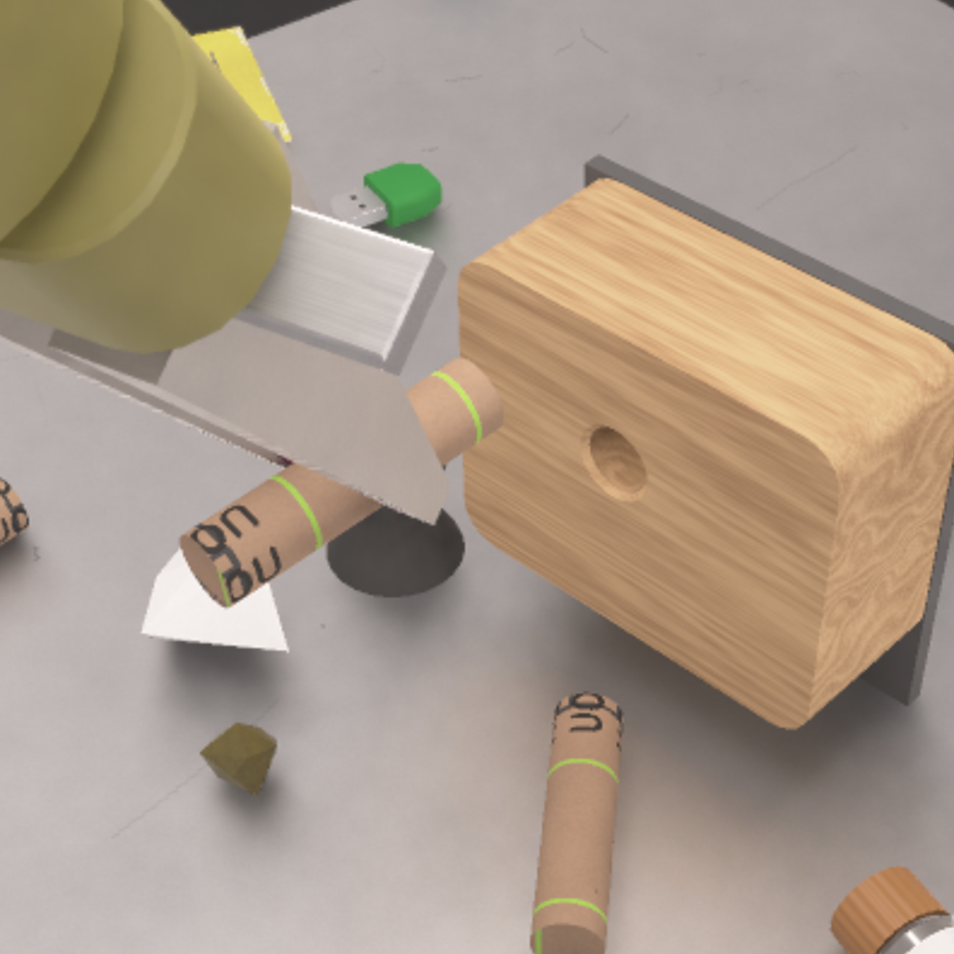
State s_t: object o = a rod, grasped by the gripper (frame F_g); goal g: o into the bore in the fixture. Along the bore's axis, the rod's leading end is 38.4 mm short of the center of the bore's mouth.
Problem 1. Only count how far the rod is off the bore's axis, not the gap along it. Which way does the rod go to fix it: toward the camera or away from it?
Away from the camera, 32.6 mm.
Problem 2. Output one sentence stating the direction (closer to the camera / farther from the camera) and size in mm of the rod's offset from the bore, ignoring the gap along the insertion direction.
The rod is 32.6 mm closer to the camera.
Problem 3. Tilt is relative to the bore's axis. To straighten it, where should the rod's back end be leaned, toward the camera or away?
It should be leaned toward the camera.
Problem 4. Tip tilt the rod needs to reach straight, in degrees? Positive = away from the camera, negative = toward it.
+9°
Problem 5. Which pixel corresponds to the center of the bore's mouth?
(613, 463)
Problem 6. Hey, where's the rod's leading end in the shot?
(477, 393)
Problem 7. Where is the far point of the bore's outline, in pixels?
(595, 475)
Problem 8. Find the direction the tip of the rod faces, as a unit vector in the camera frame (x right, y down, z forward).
[0.78, -0.53, 0.32]
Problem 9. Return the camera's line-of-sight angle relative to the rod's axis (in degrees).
65
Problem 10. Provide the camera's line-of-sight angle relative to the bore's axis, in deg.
55
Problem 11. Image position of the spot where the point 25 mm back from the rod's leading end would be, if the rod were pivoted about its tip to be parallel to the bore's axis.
(378, 462)
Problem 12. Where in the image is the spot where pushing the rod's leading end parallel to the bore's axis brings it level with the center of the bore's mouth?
(617, 296)
